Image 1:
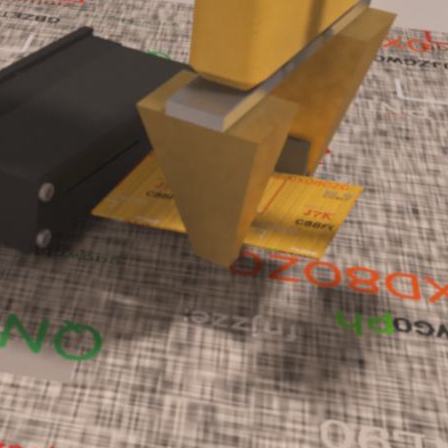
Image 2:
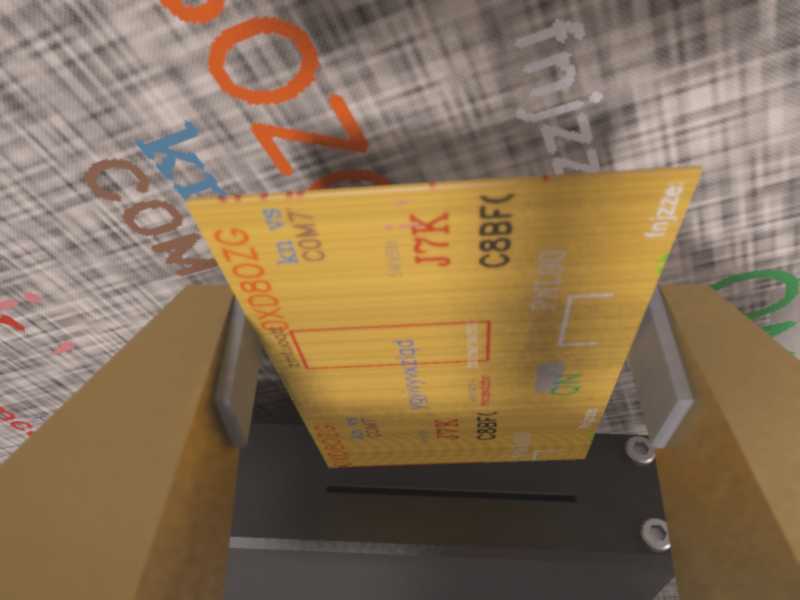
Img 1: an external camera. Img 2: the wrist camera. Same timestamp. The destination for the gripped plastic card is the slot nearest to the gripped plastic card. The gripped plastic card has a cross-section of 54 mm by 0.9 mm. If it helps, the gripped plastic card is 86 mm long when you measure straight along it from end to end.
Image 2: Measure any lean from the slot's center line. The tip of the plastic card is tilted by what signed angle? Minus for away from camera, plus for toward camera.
-8°
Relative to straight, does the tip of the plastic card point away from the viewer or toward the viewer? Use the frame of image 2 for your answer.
away
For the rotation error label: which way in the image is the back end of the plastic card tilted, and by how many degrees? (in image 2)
Left, 4°
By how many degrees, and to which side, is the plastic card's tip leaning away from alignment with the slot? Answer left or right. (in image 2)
4 degrees, right
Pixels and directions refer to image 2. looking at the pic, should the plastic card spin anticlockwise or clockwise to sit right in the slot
clockwise
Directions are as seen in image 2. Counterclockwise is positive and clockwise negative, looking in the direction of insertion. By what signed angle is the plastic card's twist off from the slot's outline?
+2°
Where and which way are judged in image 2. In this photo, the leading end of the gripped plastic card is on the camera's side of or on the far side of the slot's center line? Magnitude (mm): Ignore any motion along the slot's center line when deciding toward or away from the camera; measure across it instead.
Far side, 3 mm
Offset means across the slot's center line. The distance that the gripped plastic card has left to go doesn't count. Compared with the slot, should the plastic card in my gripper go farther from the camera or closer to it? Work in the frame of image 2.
It should go closer to the camera.
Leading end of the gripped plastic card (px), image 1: x=122, y=180
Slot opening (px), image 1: x=104, y=166
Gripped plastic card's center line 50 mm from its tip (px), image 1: x=245, y=203
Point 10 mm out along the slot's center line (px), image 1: x=127, y=174
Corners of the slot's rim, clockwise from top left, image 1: x=68, y=190, x=138, y=140, x=138, y=143, x=68, y=193
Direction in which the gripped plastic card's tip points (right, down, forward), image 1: [-0.87, -0.15, 0.47]
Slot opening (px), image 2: x=450, y=492
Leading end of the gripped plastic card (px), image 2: x=455, y=461
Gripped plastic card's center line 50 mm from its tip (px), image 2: x=447, y=348
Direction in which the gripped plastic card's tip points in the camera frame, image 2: [0.09, 0.53, 0.84]
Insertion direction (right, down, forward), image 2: [0.00, 0.63, 0.78]
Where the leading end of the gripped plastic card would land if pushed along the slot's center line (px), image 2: x=452, y=479
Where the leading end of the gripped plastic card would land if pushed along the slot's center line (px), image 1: x=103, y=173
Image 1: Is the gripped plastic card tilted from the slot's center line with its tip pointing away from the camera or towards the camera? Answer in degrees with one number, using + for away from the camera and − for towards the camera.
0
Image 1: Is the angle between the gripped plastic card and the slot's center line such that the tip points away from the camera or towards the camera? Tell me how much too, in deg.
0°
